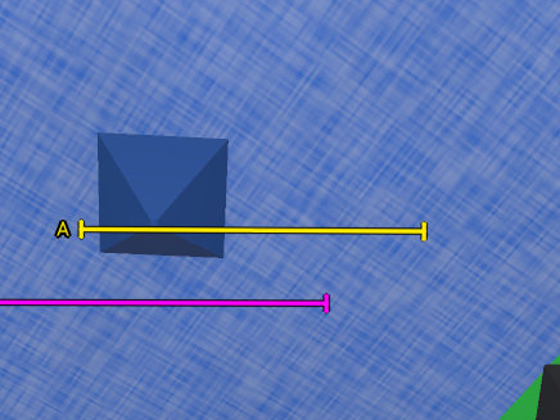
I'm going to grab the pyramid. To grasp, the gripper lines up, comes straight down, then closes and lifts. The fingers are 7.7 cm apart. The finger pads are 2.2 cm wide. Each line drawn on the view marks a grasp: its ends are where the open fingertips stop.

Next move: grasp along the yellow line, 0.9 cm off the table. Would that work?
No
